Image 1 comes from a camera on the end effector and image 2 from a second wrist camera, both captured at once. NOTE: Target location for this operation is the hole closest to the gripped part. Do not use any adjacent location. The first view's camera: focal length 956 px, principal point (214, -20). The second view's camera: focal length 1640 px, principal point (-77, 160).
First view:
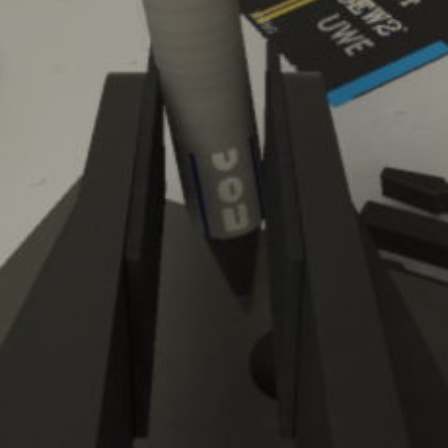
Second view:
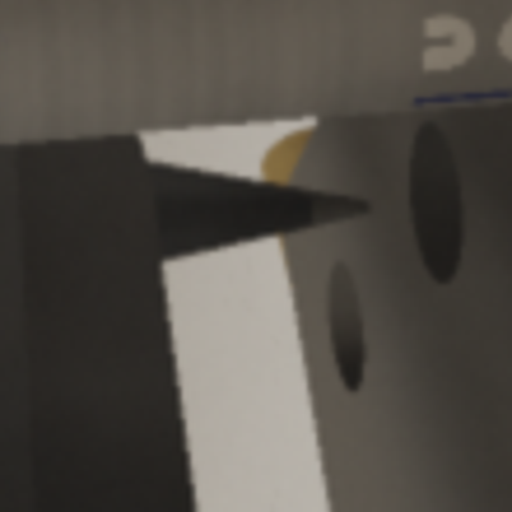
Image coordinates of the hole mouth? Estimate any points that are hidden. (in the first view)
(293, 361)
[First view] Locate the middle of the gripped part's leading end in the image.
(246, 311)
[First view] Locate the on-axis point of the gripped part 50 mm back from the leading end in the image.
(193, 18)
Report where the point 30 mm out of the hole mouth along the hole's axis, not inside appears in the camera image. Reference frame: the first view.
(262, 209)
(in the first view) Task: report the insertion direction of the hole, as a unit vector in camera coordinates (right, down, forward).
[0.17, 0.83, 0.53]
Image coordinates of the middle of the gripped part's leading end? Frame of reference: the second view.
(368, 207)
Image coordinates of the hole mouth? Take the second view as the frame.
(434, 202)
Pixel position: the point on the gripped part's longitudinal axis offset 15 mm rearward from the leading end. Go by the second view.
(185, 211)
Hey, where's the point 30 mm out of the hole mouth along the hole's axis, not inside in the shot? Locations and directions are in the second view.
(45, 234)
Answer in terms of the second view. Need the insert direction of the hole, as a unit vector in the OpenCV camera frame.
[1.00, -0.08, 0.00]
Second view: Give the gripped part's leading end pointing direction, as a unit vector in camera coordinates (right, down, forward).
[1.00, -0.02, -0.03]
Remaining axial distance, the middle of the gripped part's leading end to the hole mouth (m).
0.0026 m
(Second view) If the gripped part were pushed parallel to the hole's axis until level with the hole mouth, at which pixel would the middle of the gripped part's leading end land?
(399, 204)
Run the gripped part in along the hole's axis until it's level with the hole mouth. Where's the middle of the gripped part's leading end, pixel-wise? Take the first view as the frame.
(249, 322)
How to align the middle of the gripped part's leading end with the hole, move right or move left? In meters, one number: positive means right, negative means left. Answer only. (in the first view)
+0.0049
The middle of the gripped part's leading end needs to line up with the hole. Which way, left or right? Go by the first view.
Right
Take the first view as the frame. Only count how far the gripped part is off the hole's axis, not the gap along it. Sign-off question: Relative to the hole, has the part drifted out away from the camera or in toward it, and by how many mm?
Out away from the camera, 8.0 mm
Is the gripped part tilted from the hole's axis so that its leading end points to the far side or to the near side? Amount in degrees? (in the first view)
Near side, 3°
